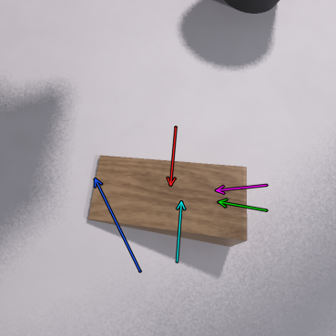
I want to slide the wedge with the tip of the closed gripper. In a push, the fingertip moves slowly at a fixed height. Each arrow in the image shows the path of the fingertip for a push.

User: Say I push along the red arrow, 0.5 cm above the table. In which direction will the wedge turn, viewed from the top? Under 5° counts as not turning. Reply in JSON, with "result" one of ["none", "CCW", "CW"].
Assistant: {"result": "CCW"}
